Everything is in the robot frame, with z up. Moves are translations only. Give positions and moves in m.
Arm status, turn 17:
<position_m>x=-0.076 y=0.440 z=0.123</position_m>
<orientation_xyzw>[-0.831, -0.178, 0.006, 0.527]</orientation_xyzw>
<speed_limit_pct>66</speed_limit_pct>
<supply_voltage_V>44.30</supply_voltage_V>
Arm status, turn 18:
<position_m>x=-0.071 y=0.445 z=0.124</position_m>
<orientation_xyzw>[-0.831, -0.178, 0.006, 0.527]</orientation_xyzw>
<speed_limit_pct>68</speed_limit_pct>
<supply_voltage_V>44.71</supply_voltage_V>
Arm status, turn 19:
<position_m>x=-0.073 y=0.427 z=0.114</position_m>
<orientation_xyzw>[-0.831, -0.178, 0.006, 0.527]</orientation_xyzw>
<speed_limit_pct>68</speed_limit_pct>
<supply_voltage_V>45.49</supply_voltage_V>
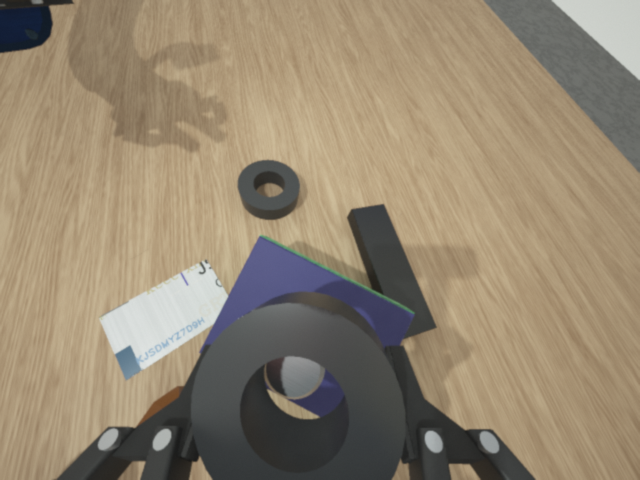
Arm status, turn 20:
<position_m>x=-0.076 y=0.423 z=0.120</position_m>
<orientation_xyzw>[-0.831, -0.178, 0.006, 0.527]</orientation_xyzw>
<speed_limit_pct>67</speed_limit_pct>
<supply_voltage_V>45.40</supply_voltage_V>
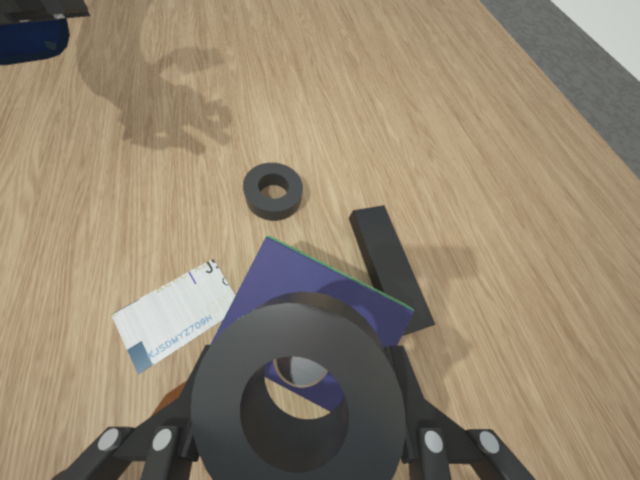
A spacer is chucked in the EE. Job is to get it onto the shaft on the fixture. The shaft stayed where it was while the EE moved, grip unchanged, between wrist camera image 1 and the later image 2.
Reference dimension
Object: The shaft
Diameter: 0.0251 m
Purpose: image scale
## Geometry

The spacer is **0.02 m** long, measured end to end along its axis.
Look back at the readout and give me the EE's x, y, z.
x=-0.076 y=0.423 z=0.120
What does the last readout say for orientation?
[-0.831, -0.178, 0.006, 0.527]
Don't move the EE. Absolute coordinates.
x=-0.076 y=0.423 z=0.120
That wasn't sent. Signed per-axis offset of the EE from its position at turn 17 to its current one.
x=0.000 y=-0.017 z=-0.003
